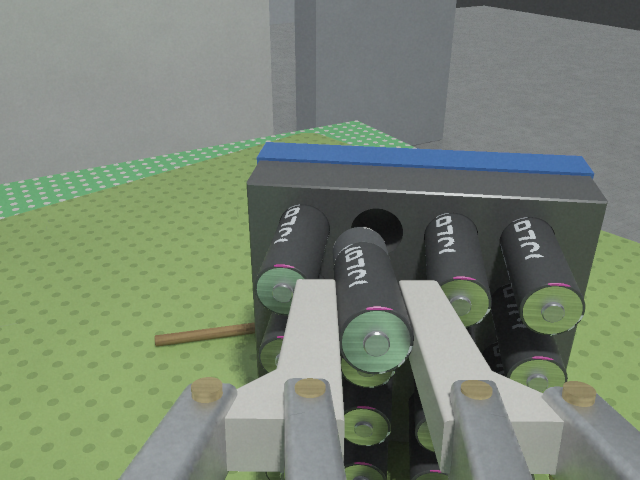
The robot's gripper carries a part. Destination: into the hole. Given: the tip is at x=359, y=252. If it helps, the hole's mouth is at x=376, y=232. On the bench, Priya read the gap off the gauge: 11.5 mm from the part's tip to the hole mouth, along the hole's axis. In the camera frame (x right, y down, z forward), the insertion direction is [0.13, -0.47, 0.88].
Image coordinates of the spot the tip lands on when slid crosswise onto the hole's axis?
x=374, y=252
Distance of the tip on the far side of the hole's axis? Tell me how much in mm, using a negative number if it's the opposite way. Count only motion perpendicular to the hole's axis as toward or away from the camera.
0.6
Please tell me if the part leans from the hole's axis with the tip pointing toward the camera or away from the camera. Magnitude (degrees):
Away, 10.1°
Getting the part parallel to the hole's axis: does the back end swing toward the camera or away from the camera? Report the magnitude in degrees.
Away, 10.1°
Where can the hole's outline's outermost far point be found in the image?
x=373, y=254
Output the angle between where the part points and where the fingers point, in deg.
0.0°
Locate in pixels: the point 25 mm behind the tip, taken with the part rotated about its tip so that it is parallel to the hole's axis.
x=351, y=305
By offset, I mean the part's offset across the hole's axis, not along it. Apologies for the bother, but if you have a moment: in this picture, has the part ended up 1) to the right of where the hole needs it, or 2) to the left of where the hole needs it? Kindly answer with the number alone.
2
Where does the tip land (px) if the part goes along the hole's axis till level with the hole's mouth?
x=362, y=232
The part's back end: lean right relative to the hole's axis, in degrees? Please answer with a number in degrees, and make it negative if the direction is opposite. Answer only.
6.6
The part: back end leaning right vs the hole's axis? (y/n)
Yes
